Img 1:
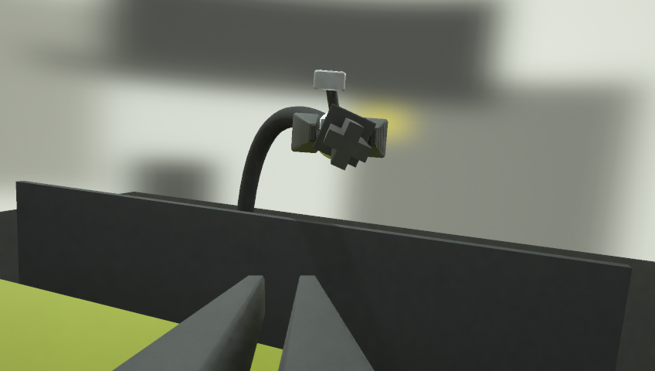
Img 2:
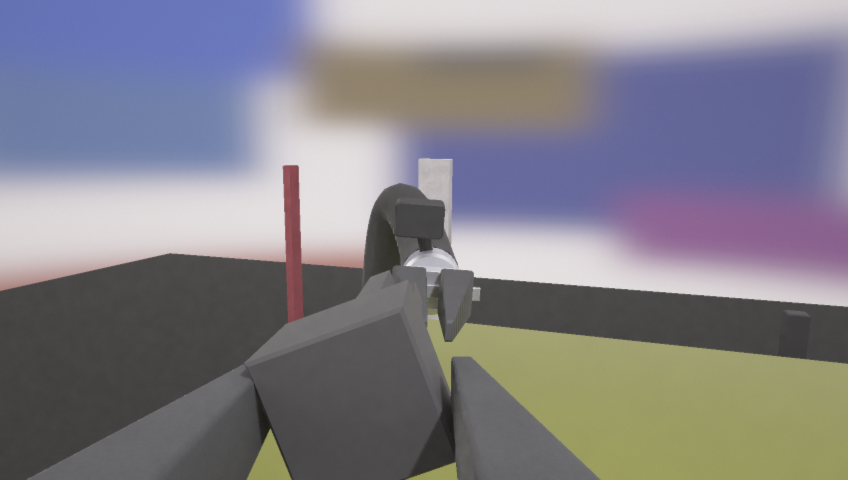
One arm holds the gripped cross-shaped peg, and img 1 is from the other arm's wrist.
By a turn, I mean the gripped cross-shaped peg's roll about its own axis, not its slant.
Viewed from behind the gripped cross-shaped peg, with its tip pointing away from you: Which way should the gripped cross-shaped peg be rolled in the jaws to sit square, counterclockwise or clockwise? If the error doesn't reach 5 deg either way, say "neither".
Clockwise

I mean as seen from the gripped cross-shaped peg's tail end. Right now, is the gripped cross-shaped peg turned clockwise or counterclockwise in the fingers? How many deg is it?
20 deg counterclockwise

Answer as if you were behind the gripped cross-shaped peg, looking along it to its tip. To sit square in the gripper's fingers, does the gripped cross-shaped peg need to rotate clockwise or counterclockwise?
Clockwise

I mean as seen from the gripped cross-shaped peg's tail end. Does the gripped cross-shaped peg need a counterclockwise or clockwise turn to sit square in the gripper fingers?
Clockwise
